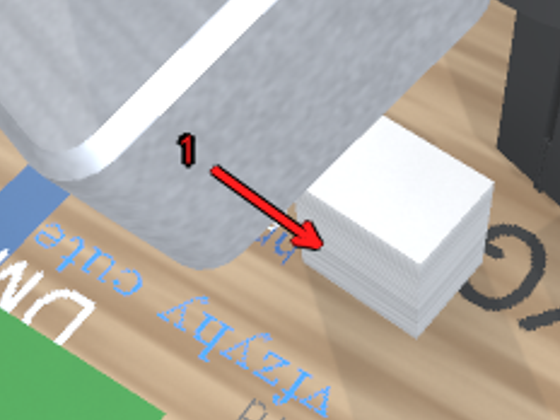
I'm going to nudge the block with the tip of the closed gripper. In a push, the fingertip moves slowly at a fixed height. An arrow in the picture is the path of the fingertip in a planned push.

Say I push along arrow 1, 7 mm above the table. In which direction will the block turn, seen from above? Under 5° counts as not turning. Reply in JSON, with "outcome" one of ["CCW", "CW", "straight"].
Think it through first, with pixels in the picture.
The push goes from [215, 170] to [317, 244].
In the picture, it goes mostly right.
The center of mass is at [392, 224]. Projected to the push's height, it's at [392, 241].
The push's line passes below the center of mass.
Pushing right, below the center of mass, turns it counterclockwise.
Answer: {"outcome": "CCW"}
